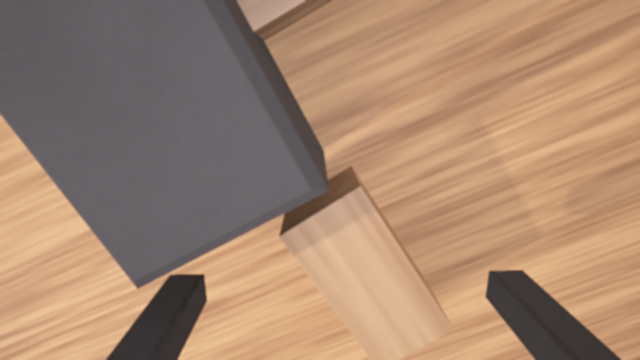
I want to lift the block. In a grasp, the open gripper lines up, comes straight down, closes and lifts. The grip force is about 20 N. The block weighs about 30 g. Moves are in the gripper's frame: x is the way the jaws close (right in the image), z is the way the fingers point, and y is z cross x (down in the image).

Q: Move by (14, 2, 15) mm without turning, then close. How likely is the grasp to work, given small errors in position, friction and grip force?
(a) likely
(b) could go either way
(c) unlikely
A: a
